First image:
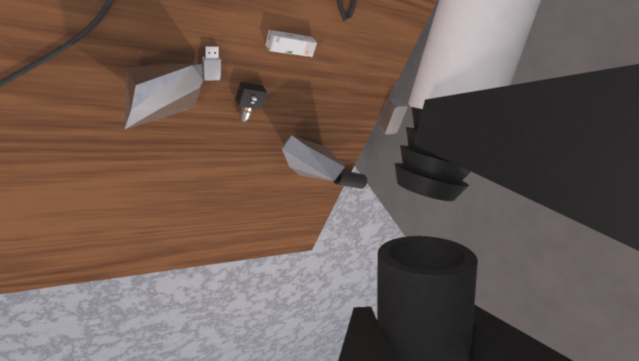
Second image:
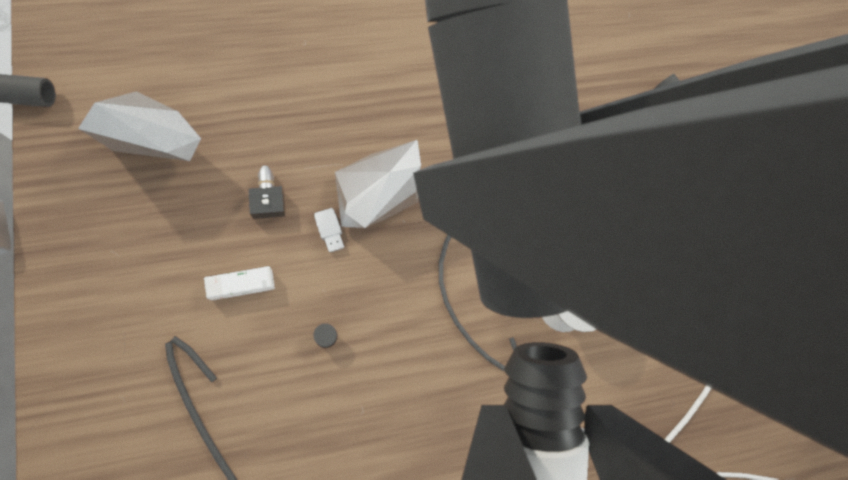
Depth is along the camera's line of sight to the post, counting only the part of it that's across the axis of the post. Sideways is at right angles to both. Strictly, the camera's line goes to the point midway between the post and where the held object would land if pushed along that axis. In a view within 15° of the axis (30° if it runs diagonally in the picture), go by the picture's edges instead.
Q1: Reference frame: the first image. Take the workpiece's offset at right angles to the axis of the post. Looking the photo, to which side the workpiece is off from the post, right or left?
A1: Right
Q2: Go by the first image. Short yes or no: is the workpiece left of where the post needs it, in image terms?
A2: No
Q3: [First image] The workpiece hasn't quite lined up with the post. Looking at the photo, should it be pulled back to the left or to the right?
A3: It should be pulled back to the left.
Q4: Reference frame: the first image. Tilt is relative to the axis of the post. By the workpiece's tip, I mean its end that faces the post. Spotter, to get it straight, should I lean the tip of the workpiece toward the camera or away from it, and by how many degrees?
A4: Away from the camera, 6°
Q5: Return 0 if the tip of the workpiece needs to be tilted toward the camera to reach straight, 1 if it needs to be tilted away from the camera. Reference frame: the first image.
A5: 1
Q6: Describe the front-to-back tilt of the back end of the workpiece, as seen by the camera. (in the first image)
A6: Leaning away from the camera
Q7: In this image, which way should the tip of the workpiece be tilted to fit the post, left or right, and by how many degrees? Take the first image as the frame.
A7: Right, 15 degrees
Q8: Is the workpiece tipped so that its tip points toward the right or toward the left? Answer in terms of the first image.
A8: Its tip points toward the left.
